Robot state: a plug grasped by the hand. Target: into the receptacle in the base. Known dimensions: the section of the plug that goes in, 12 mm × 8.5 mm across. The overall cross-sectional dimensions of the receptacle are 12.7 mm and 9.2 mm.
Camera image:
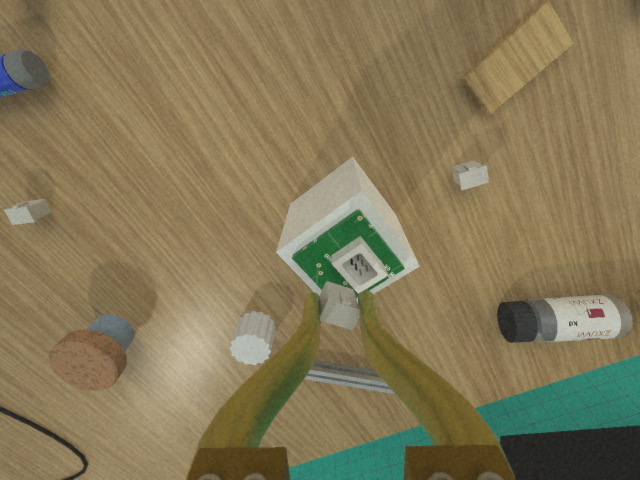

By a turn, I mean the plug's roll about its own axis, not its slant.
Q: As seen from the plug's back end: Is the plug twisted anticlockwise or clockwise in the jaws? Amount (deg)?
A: 25° clockwise

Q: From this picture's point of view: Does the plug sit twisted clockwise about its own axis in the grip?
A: yes
